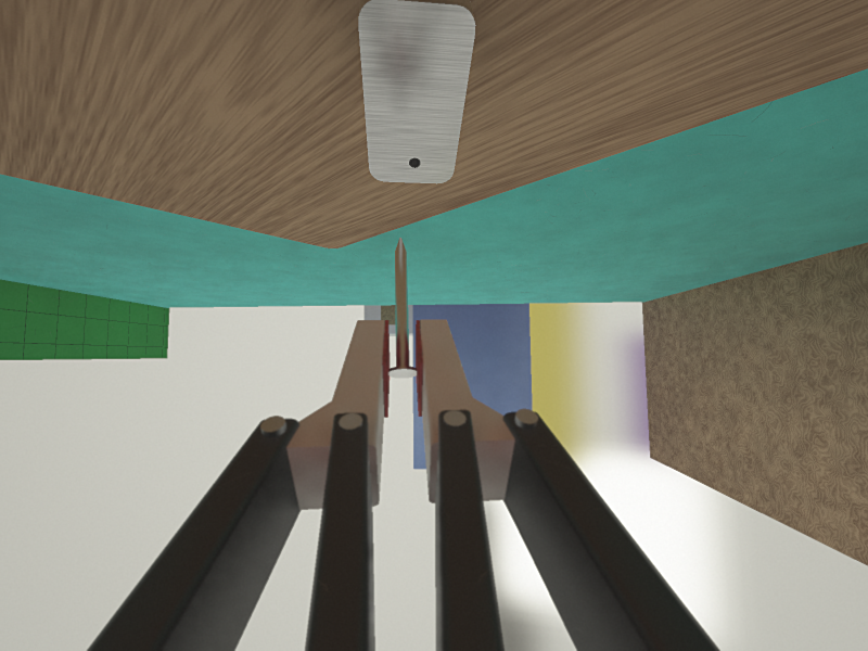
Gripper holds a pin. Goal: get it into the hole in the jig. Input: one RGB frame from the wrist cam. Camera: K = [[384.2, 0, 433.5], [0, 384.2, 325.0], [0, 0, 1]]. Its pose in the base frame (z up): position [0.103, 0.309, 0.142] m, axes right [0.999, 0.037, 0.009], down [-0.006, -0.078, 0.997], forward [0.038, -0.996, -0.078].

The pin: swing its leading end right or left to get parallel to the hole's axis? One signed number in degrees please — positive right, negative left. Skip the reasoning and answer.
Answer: 0
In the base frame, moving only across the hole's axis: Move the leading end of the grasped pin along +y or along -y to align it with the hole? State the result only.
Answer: +y
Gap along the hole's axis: 38.6 mm
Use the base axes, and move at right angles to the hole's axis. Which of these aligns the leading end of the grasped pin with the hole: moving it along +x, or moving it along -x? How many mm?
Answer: 6.2 mm +x
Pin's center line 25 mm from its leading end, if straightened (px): (400, 294)
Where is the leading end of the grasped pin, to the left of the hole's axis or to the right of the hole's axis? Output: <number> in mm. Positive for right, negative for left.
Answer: -6.2
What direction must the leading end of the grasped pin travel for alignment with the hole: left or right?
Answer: Right
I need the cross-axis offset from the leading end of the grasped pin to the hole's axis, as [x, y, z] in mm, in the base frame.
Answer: [6.2, 1.9, -1.0]
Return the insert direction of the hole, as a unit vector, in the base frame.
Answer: [-0.02, -0.42, -0.91]
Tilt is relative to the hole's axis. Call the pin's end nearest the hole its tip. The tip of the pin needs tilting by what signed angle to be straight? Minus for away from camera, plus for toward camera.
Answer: -5°
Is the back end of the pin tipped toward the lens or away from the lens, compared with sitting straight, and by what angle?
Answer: Away from the lens, 5°
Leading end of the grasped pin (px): (400, 237)
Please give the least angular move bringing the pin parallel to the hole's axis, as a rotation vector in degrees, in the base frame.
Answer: [-5, 0, 0]
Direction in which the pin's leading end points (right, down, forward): [-0.05, -0.91, 0.41]
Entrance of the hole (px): (414, 163)
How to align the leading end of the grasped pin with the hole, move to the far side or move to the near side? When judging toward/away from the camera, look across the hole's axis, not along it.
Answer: Near side
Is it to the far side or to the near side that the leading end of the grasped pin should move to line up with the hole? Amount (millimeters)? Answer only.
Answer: 2.2 mm to the near side
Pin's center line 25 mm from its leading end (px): (401, 297)
